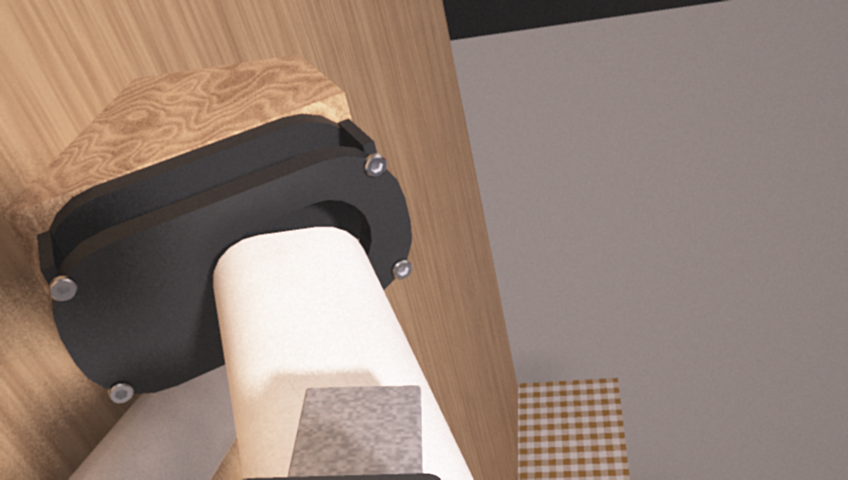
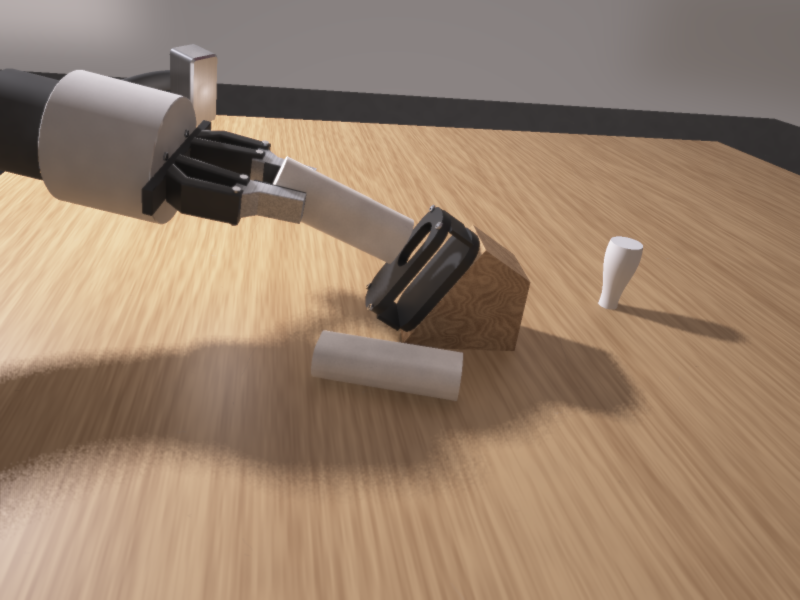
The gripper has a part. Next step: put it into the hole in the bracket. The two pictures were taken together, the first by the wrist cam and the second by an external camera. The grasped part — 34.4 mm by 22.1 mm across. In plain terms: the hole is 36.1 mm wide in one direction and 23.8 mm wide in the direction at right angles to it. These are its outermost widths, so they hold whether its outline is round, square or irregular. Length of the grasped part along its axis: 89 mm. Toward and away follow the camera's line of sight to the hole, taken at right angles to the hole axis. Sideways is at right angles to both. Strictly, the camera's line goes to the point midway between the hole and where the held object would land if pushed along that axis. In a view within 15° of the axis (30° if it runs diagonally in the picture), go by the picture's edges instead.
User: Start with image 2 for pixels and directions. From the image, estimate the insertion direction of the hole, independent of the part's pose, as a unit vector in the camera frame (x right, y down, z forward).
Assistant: [0.79, 0.50, 0.35]
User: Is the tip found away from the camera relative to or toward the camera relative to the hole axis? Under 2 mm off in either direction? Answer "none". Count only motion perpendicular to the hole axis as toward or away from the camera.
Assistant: Away
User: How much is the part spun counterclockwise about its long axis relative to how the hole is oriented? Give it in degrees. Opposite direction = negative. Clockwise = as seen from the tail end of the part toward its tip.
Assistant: -12
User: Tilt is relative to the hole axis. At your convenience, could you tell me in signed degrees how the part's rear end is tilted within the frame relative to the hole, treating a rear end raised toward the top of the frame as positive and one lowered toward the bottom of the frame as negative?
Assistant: -8°
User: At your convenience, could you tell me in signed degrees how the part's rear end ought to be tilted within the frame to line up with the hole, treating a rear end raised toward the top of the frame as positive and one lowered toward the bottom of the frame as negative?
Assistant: +8°
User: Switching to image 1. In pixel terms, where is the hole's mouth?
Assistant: (301, 256)
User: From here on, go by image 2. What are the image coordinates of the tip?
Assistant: (400, 241)
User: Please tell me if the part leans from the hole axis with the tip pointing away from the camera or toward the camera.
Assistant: Toward
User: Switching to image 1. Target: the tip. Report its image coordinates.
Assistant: (291, 274)
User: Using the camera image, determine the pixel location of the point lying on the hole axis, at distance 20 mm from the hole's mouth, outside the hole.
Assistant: (329, 297)
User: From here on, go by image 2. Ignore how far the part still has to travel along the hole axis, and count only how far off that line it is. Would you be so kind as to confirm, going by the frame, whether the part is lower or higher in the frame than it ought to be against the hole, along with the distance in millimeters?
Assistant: Lower, 3.8 mm
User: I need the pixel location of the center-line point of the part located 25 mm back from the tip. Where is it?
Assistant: (367, 225)
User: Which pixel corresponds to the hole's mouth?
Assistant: (414, 244)
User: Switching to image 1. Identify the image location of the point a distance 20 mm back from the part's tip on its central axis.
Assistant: (307, 325)
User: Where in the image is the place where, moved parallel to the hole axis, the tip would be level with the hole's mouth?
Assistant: (281, 258)
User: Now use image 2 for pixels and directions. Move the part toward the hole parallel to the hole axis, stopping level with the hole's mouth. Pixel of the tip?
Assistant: (410, 248)
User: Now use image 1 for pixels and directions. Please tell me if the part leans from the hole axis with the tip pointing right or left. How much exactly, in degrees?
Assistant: 8° right
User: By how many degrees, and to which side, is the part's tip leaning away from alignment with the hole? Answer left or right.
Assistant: 8 degrees, right
